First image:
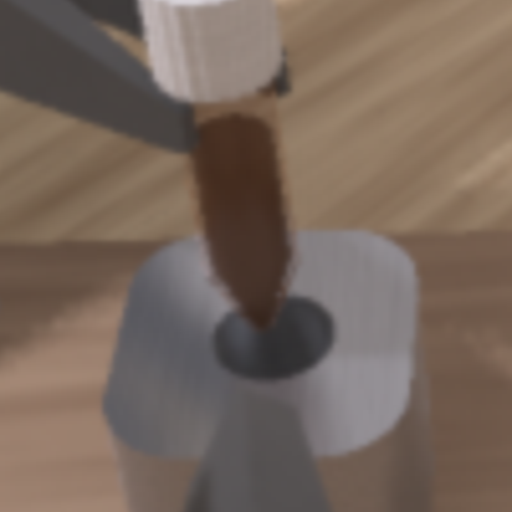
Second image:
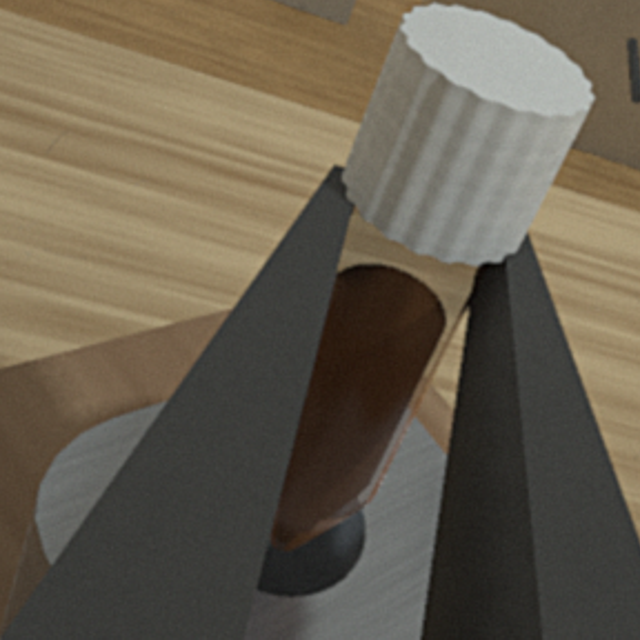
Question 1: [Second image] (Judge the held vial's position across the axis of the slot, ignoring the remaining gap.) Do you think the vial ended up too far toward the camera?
Yes
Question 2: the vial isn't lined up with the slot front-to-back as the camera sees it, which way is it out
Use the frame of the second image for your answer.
forward, toward the camera
